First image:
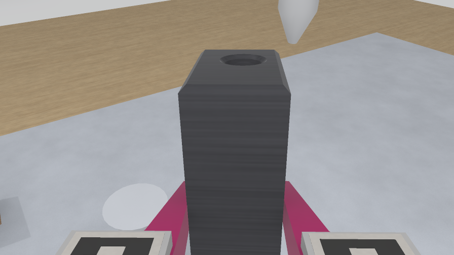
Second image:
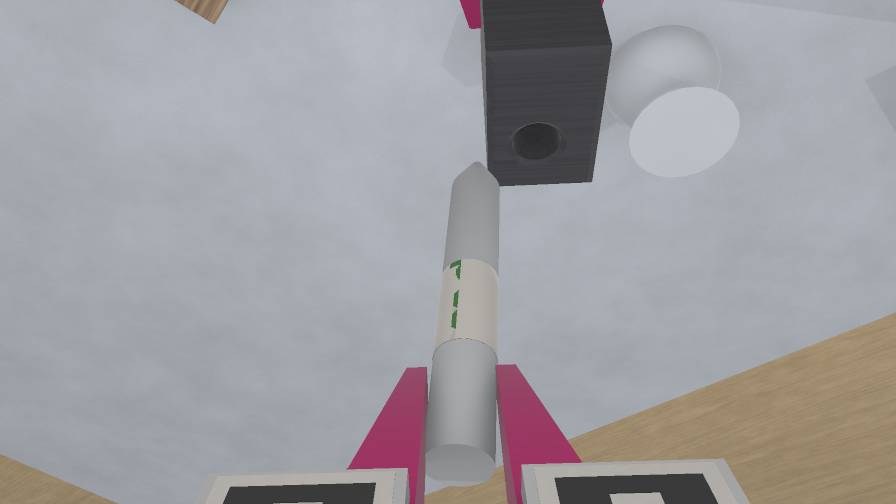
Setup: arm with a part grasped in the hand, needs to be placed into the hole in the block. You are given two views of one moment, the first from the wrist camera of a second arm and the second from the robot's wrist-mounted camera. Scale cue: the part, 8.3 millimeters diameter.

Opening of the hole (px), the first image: [243, 59]
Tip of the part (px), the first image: [292, 42]
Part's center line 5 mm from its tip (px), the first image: [295, 20]
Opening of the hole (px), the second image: [536, 145]
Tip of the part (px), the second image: [477, 166]
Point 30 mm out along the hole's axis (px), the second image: [553, 277]
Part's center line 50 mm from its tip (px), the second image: [463, 382]
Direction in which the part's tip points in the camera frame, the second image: [0.07, -0.64, 0.77]
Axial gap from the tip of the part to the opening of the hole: 4 mm
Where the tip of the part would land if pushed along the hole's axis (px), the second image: [476, 152]
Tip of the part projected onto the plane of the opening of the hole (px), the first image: [291, 58]
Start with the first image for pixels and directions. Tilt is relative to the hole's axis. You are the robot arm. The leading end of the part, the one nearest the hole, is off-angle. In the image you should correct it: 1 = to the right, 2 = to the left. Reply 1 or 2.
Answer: 1
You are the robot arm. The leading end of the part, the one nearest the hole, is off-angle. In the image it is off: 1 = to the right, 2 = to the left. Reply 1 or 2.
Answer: 2
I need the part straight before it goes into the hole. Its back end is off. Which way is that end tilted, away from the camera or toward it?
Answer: Toward the camera.
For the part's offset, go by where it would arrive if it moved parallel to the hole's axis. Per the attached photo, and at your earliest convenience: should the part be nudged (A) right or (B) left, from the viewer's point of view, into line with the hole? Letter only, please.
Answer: B
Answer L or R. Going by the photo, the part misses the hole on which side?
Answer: R
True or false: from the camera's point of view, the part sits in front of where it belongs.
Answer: False
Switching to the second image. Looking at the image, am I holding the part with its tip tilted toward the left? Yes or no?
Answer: No
